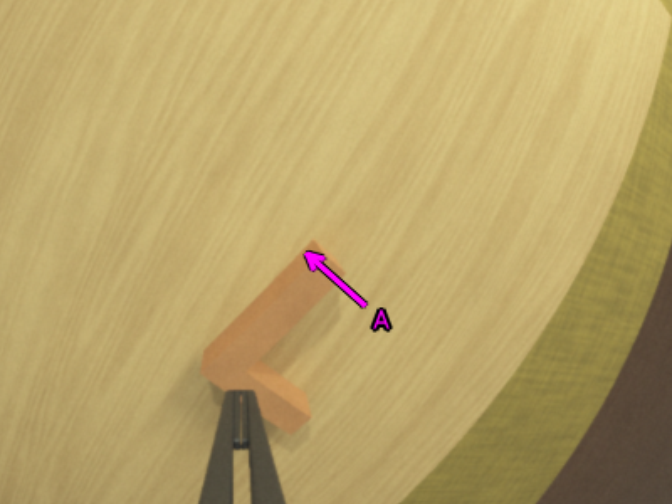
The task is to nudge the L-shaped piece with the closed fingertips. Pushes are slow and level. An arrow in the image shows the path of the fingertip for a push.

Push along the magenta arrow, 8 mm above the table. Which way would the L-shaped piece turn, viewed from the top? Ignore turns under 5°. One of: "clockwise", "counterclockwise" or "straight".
counterclockwise
